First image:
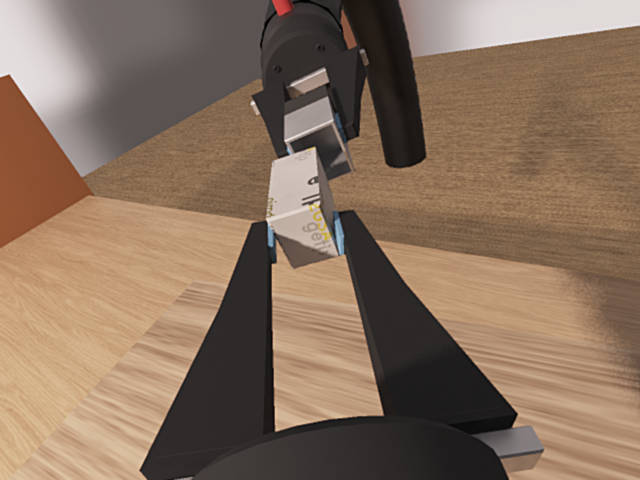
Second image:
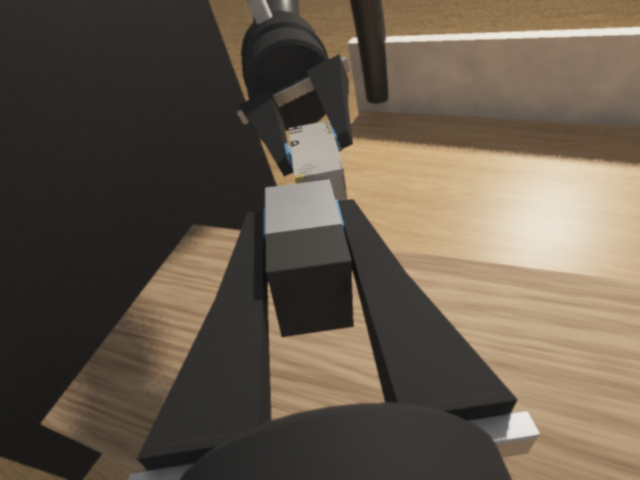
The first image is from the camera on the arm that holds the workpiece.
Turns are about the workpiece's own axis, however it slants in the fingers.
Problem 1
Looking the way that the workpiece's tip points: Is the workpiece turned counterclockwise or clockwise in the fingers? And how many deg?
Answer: counterclockwise, 14.1 degrees
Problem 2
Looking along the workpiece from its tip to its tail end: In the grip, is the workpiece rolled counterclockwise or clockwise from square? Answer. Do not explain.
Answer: clockwise
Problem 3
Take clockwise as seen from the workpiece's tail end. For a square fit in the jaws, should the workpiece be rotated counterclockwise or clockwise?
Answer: clockwise
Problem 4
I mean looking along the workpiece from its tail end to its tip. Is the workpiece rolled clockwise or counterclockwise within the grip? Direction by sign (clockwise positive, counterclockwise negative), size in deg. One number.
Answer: -14.1
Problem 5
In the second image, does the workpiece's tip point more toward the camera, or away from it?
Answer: toward
